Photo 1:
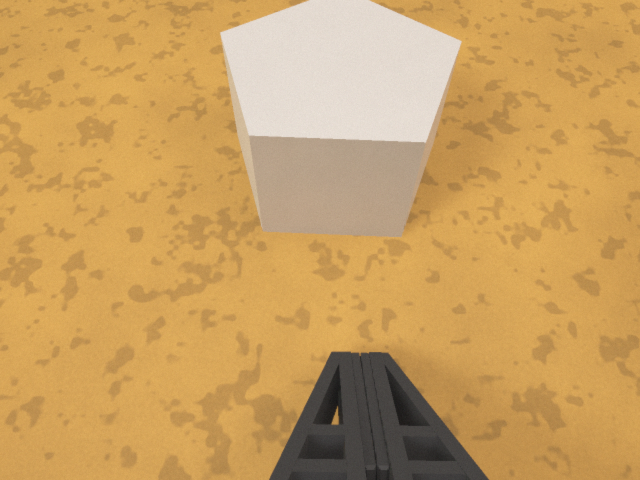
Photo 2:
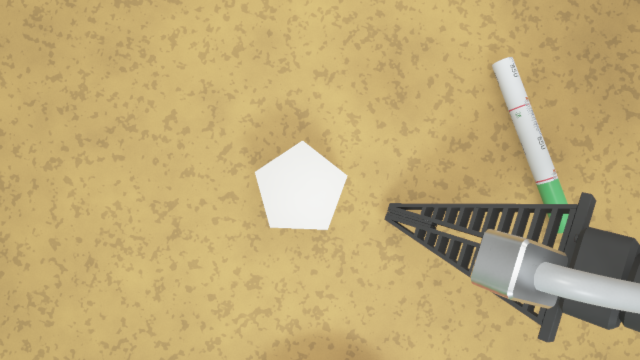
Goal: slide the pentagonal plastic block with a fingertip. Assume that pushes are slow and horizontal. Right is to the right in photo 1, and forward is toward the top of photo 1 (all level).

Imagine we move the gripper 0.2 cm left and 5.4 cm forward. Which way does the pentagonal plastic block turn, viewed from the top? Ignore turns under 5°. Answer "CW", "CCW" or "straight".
straight

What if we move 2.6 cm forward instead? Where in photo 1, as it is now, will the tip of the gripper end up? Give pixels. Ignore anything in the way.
(354, 278)
